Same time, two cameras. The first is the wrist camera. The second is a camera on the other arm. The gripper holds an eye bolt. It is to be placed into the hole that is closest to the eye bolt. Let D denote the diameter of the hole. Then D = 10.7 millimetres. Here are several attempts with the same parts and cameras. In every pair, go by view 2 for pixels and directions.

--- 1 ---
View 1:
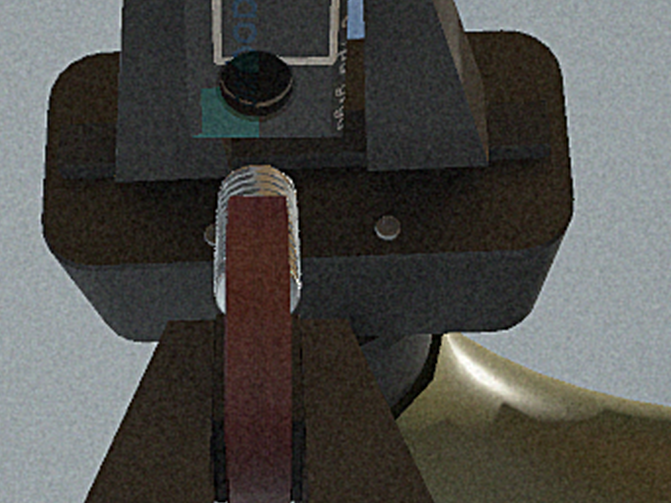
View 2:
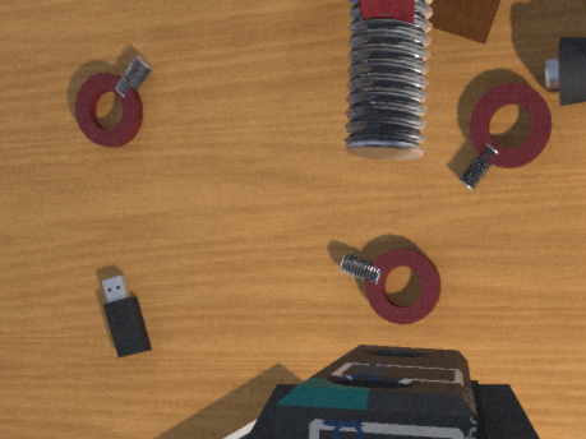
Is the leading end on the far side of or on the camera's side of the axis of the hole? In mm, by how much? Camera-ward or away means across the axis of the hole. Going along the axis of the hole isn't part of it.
0.0 mm
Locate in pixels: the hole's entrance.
(373,381)
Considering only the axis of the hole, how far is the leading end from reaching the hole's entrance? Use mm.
27.6 mm

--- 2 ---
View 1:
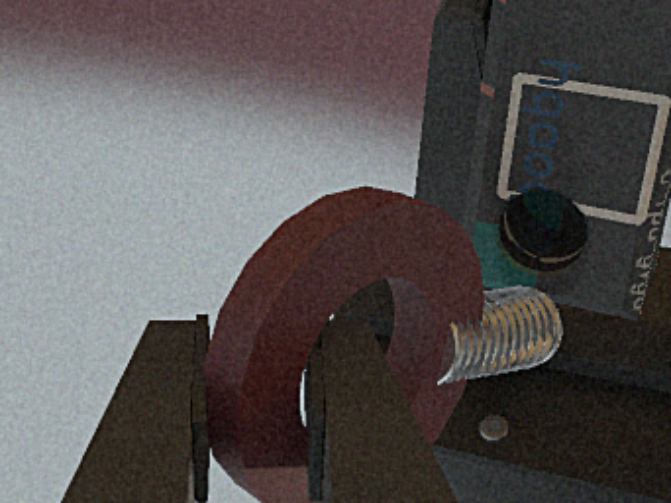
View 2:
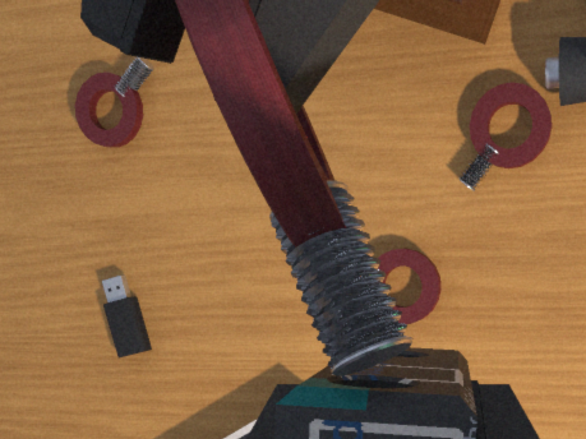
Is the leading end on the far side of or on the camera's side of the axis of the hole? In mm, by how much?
Camera's side, 10.8 mm
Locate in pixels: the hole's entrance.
(373,381)
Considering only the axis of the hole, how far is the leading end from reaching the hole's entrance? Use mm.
3.9 mm
